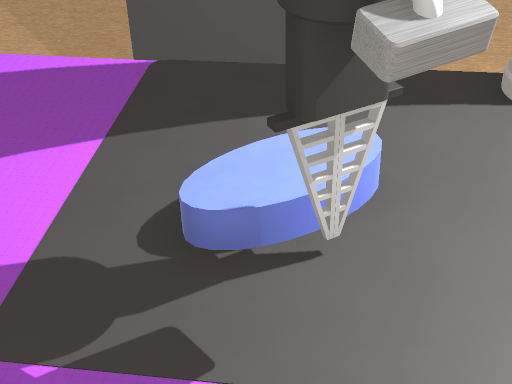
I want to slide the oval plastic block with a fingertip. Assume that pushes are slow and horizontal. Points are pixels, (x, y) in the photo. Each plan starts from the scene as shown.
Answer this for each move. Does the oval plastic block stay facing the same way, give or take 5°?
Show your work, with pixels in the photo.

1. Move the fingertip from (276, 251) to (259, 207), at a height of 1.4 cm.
Center of mass: (285, 184)
Looking along the push, its line passes 2.4 cm left of the center of mass.
Pushing on the left turns it clockwise.
Answer: No

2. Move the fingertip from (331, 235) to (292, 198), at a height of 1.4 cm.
Center of mass: (285, 184)
Looking along the push, its line passes 0.2 cm left of the center of mass.
That leaves almost no lever to turn it.
Answer: Yes

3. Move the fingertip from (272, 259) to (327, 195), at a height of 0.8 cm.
Center of mass: (285, 184)
Looking along the push, its line passes 2.8 cm right of the center of mass.
Pushing on the right turns it counterclockwise.
Answer: No
